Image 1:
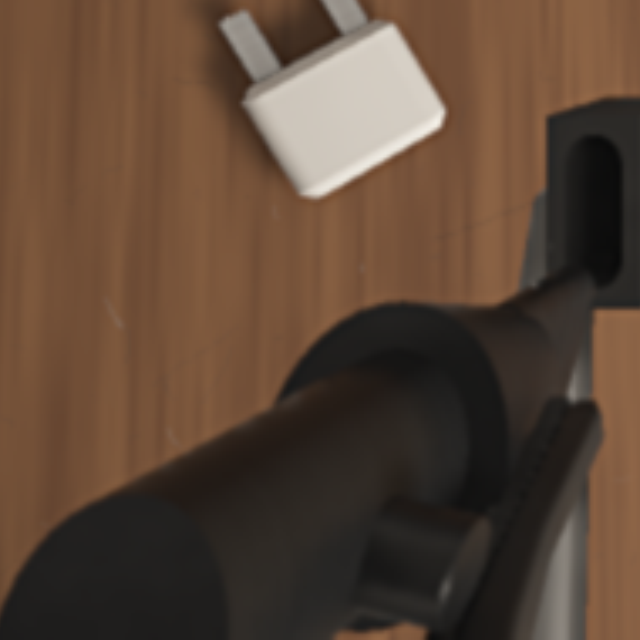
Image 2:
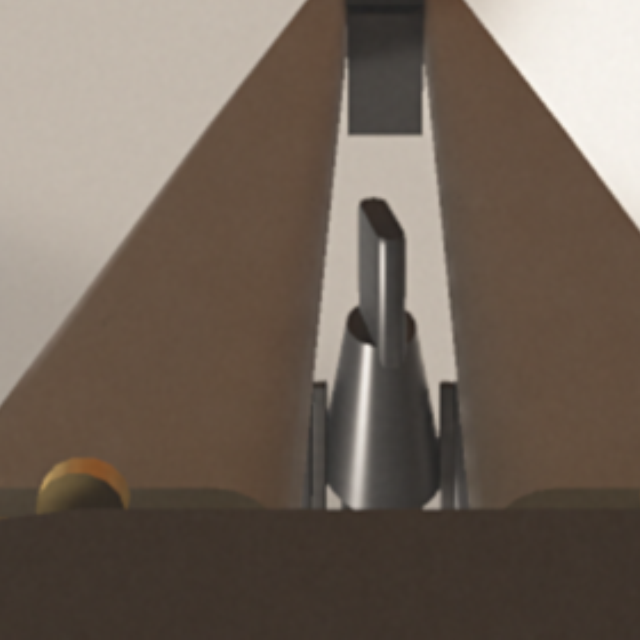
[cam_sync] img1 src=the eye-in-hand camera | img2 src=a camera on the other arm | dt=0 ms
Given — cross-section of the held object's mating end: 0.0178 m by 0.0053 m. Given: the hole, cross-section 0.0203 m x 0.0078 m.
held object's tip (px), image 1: x=561, y=337
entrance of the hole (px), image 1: x=593, y=212
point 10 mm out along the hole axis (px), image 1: x=568, y=226
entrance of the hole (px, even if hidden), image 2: x=385, y=112
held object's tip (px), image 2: x=381, y=217
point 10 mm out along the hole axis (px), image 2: x=385, y=165
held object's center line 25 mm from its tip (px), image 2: x=381, y=350
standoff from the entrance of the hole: 14.7 mm
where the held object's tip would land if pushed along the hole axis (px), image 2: x=381, y=135
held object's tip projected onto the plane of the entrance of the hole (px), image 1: x=598, y=306

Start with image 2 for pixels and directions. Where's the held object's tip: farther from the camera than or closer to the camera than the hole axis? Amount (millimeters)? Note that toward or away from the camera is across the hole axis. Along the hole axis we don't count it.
12.2 mm closer

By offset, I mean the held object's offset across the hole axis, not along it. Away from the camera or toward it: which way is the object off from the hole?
toward

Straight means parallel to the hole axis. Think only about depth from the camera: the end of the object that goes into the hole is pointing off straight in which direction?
Toward the camera

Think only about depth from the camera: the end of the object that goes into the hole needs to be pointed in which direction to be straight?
Away from the camera

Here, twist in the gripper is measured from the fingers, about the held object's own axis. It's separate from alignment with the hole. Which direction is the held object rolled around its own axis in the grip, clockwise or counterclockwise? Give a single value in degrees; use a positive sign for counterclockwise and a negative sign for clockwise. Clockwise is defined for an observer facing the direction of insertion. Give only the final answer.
-14.3

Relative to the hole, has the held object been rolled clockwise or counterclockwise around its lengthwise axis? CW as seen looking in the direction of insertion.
clockwise

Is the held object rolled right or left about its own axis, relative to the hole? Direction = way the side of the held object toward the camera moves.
right
